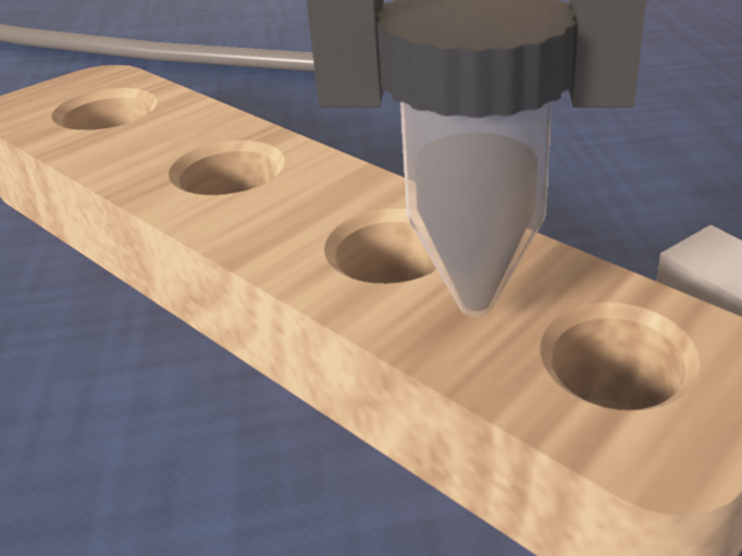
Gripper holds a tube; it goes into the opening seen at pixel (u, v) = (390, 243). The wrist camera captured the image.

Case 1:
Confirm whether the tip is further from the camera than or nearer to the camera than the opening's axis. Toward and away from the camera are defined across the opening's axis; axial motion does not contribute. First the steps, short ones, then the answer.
Tip at (476, 306), opening at (390, 243)
Gap along the axis ≈ 5.4 mm
Pushed straight in, it lands at (476, 334)
Its miss has a component of 93.6 px nearer to the camera
Scale that way ≈ 3.64 px/mm
Offset = 93.6 / 3.64 = 25.7 mm
So: Nearer

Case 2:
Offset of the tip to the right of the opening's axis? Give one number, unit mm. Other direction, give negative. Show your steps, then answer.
Tip at (476, 306), opening at (390, 243)
Gap along the axis ≈ 5.4 mm
Pushed straight in, it lands at (476, 334)
Its miss has a component of 82.0 px to the right
Scale that way ≈ 5.95 px/mm
Offset = 82.0 / 5.95 = 13.8 mm
So: +13.8

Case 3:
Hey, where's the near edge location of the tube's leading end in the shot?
(477, 317)

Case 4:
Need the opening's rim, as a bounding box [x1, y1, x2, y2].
[334, 213, 446, 277]

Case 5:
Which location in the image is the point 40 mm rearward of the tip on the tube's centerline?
(476, 57)

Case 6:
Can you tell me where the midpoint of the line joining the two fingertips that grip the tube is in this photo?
(476, 91)

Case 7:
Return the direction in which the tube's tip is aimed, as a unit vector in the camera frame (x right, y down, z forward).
[0.00, 0.85, 0.53]

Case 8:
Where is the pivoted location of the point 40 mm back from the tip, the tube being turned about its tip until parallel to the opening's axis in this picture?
(476, 57)

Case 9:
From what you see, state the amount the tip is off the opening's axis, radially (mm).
29.2 mm
